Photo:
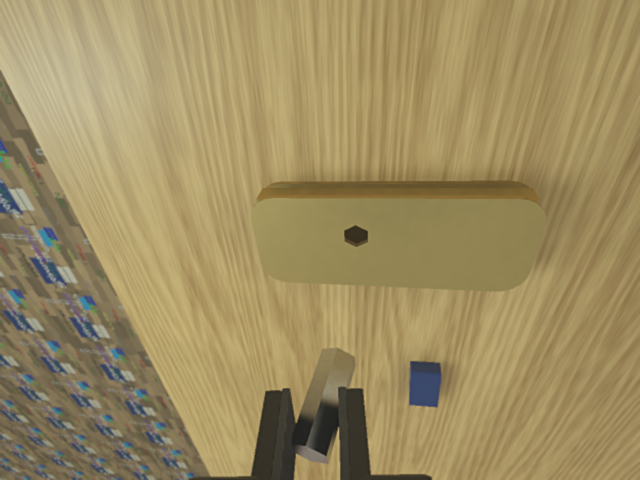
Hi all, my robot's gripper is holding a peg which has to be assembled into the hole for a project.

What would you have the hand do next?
Swing the peg's tail end 9° right and 8° to the near side, pivoting on its tip. Shift the peg 0.6 mm to the near side. Then guide it straight in.
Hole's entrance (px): (356, 236)
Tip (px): (339, 357)
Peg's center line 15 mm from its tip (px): (324, 405)
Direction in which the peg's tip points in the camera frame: [0.31, -0.67, 0.67]
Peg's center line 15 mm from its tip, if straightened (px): (332, 404)
